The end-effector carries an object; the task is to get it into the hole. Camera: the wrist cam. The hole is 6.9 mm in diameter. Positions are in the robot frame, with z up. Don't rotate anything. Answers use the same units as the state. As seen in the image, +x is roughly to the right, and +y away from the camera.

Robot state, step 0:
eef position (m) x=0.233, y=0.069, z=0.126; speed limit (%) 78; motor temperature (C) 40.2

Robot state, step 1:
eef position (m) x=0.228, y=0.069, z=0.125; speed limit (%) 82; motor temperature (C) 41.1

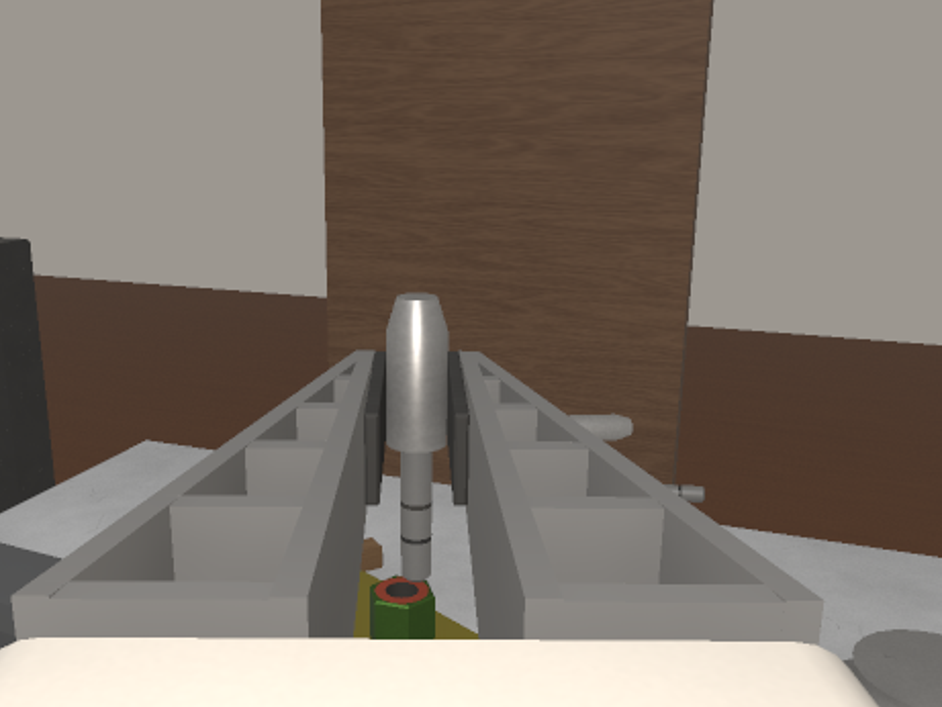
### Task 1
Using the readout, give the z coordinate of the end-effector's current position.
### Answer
0.125 m
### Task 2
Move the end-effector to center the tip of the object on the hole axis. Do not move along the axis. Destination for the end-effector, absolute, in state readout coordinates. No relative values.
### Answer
x=0.225, y=0.066, z=0.125
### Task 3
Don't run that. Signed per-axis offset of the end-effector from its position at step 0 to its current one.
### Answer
x=-0.005, y=0.000, z=-0.001
